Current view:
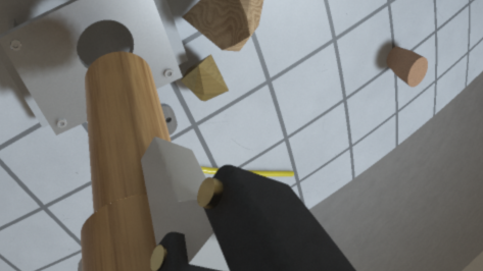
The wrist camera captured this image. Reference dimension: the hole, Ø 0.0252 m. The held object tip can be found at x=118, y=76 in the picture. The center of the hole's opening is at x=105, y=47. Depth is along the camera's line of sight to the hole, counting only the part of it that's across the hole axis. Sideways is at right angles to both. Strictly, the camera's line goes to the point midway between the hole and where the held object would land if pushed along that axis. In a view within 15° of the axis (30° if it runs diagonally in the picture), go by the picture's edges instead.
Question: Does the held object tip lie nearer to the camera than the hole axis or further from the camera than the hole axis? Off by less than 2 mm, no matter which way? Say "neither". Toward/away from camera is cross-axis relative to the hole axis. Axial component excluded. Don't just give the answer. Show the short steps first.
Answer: Tip at x=118, y=76, hole at x=105, y=47
Gap along the axis ≈ 29.3 mm
Pushed straight in, it lands at x=103, y=46
Its miss has a component of 1.4 px nearer to the camera
Scale that way ≈ 2.1 px/mm
Offset = 1.4 / 2.1 = 0.7 mm
Answer: neither
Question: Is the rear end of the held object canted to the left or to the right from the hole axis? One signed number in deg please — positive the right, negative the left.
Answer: -9
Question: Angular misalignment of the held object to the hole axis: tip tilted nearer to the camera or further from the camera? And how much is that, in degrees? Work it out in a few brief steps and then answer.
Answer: If it were straight, the held object would be seen about 29° from end-on
It's seen about 37° from end-on
Its rear end leans 37 - 29 = 8° further from the camera, so its tip points nearer to the camera
Answer: Nearer, 8°
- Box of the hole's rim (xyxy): [76, 19, 134, 73]
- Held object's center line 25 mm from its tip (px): x=126, y=123
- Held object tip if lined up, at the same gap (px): x=120, y=77
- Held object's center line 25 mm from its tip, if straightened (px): x=134, y=111
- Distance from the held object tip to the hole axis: 0.9 mm
